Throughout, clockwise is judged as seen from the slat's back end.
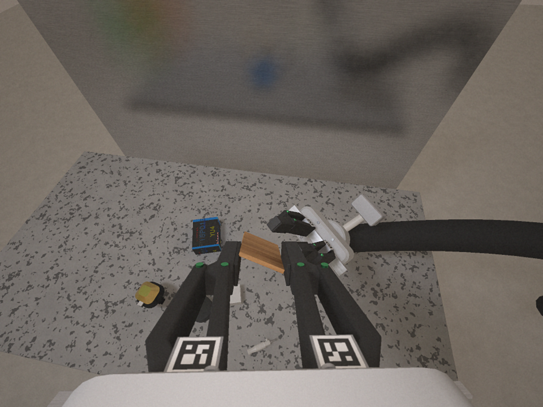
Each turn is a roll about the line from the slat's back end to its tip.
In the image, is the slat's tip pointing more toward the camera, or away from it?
away
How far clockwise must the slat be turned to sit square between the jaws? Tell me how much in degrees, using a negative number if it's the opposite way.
-22
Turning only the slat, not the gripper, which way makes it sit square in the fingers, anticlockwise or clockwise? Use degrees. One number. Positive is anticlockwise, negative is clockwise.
22
